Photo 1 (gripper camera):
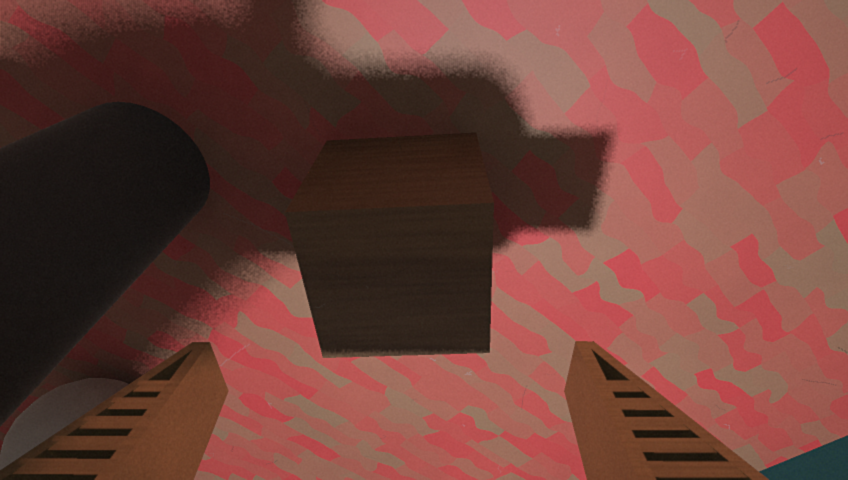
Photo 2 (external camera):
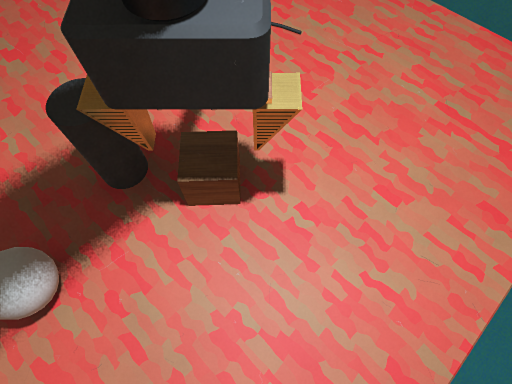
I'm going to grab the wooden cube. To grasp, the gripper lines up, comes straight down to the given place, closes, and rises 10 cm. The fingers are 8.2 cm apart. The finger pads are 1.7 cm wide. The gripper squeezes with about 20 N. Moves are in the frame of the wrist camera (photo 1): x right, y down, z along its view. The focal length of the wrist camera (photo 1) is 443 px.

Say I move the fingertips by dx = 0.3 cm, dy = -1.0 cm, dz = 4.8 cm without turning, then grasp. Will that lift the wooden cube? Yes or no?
Yes

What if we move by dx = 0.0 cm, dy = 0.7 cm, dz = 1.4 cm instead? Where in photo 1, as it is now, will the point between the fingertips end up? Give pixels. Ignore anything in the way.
(395, 378)
